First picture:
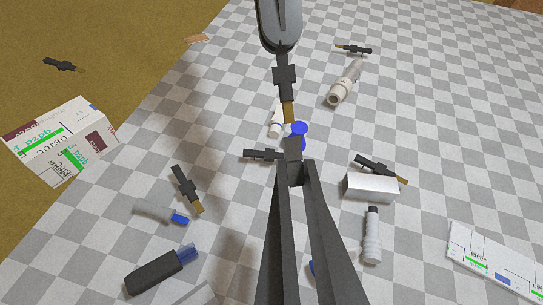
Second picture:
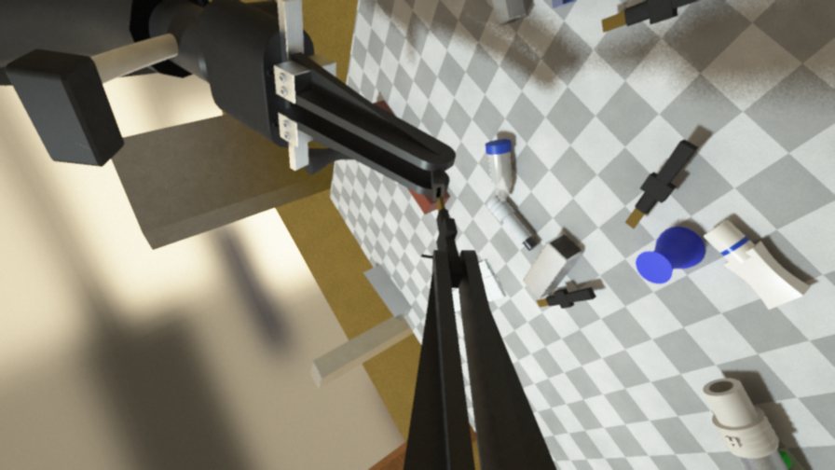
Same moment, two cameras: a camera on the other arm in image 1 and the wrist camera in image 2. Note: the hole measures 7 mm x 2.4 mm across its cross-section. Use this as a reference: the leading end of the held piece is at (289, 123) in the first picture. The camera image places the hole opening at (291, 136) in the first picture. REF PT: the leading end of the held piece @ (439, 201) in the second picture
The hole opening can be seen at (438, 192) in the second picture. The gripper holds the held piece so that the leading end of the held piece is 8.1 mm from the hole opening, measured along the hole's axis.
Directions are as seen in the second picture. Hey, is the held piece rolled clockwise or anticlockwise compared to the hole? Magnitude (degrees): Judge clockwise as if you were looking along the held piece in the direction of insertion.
13° clockwise

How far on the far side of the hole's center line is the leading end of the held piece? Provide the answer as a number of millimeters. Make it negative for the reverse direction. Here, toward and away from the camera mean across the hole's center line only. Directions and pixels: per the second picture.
-0.3

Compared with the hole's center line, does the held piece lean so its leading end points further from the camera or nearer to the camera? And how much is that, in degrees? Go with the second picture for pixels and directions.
0°

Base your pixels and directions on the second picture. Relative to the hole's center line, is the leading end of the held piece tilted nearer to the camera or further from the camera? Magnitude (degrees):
0°

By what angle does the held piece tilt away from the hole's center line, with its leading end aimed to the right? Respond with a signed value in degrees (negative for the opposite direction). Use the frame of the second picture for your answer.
-3

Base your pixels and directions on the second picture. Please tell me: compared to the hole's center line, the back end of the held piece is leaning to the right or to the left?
right

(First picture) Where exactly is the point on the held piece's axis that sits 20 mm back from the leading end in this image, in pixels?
(285, 90)

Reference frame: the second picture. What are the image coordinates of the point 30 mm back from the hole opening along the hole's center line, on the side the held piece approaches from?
(442, 228)

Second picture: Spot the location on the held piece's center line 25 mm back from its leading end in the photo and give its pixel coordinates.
(445, 231)

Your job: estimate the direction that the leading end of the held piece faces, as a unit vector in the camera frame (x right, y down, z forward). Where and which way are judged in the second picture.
[-0.05, -0.60, 0.80]

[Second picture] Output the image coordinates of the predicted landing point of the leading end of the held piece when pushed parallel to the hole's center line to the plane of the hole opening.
(438, 192)

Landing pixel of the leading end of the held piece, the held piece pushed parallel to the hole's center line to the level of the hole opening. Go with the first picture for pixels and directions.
(290, 137)
